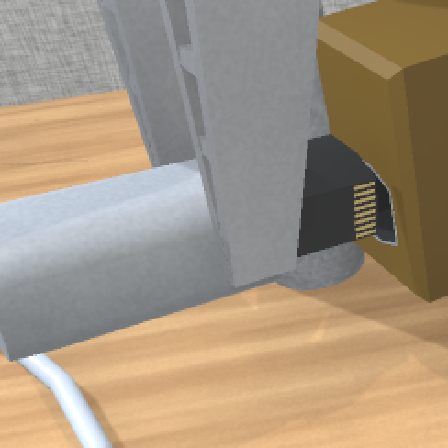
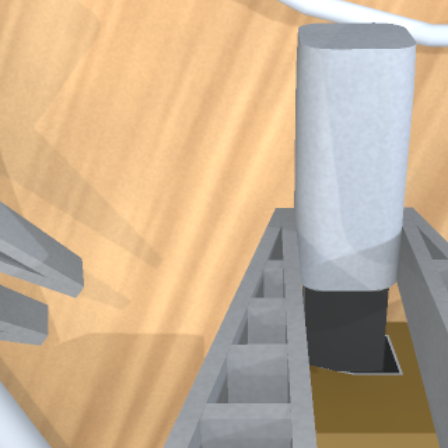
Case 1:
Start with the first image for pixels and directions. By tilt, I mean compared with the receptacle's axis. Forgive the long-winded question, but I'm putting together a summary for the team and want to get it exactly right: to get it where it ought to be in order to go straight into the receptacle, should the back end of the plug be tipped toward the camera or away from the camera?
Away

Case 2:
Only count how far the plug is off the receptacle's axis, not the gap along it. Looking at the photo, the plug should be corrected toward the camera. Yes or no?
No

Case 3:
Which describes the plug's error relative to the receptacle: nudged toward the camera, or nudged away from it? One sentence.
It's nudged toward the camera.

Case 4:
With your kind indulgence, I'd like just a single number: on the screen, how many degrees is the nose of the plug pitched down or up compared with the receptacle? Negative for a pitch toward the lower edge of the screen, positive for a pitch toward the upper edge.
-5°

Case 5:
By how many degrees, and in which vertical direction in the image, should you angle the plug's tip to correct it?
5° up

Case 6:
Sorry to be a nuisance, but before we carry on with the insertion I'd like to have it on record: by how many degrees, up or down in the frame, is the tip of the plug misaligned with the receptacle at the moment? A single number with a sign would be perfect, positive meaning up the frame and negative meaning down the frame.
-5°

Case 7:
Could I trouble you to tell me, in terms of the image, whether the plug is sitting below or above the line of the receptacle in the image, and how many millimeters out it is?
Above, 2.7 mm
